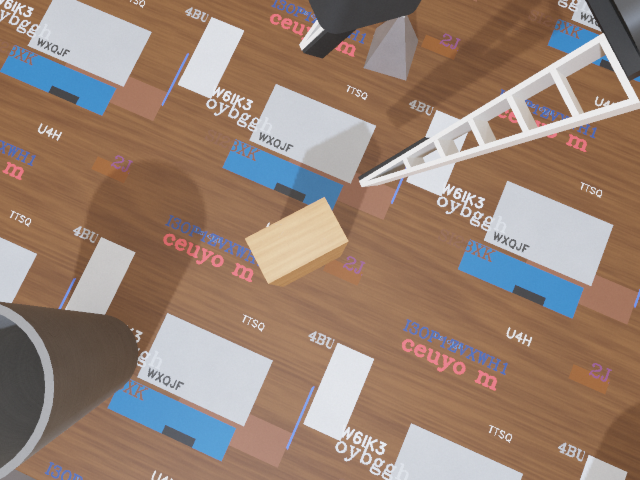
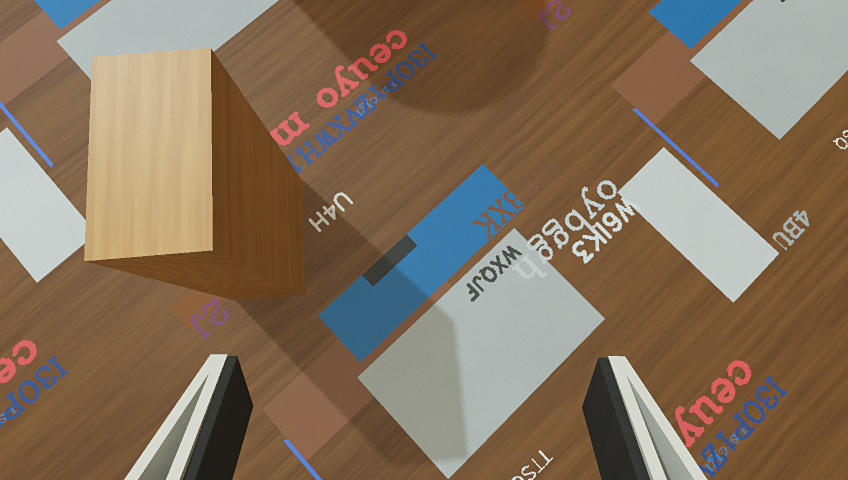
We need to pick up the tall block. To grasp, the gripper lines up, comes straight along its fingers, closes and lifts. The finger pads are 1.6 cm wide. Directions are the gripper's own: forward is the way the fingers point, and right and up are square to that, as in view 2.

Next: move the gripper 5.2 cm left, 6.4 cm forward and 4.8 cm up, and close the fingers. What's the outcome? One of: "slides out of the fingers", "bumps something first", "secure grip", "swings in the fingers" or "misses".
secure grip
